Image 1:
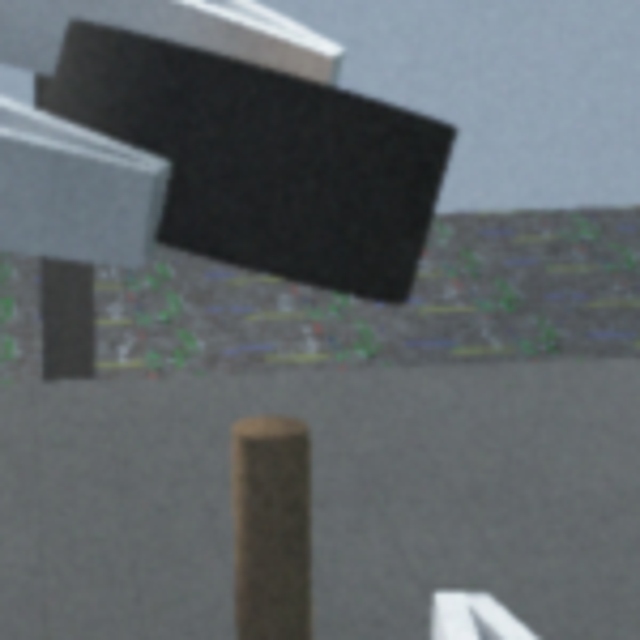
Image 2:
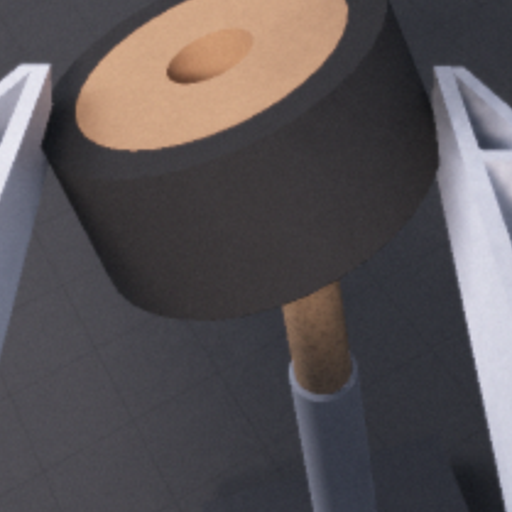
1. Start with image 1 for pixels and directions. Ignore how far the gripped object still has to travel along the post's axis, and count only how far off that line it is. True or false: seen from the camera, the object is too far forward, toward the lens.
False
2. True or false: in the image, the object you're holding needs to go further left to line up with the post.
False
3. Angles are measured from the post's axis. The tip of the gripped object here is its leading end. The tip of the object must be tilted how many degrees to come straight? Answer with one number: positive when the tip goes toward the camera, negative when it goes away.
-9°
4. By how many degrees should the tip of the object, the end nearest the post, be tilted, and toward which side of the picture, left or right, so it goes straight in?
17° to the right
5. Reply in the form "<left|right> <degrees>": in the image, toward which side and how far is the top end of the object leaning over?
right 17
